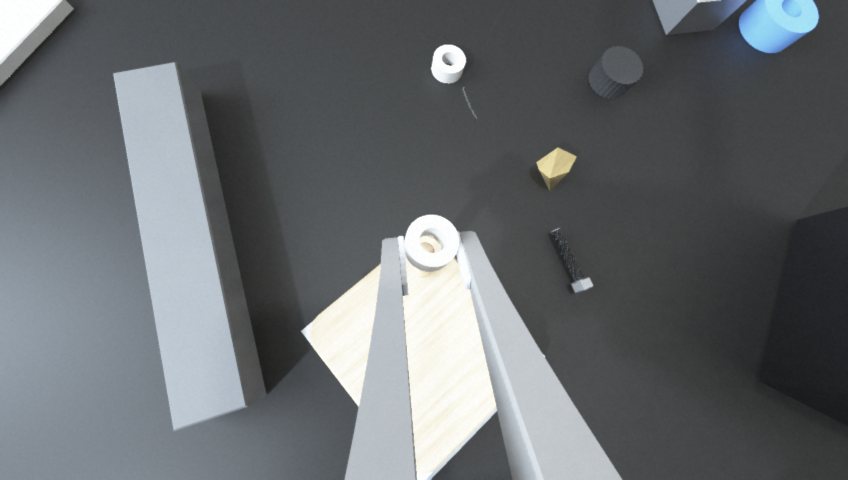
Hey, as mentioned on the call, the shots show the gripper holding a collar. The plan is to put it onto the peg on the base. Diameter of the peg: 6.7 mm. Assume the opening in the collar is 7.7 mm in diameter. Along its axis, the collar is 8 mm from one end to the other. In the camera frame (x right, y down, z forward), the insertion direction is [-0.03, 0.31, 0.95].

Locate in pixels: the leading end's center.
(428, 247)

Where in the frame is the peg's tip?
(424, 251)

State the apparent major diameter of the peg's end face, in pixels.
17

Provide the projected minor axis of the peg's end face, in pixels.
16

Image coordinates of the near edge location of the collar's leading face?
(425, 271)

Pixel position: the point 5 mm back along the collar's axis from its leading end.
(431, 243)

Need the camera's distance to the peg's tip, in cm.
12.5 cm

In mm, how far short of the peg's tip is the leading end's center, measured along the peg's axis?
12 mm

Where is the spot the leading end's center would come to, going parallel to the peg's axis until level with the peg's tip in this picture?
(427, 258)

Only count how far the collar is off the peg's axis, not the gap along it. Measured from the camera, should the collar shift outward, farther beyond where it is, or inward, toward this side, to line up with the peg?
Outward
